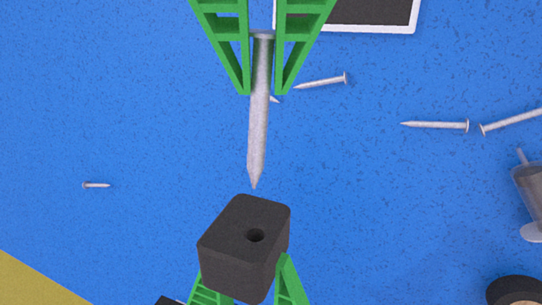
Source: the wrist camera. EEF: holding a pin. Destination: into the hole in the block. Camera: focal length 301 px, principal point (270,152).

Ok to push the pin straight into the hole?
No. Tilt the pin's rear end 4 deg left and 3 deg towards the camera, pivoting on its tip. Move the pin 0.002 m away from the camera. Then push it straight in.

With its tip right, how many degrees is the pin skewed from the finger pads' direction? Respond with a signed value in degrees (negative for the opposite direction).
-4

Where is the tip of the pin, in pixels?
(253,188)

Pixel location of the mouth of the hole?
(255,233)

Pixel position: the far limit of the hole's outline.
(255,226)

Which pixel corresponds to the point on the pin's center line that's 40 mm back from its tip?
(262,64)

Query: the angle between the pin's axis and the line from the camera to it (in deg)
56 deg

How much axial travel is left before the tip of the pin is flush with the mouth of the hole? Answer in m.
0.023 m

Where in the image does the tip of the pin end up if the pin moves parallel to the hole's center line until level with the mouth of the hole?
(255,238)
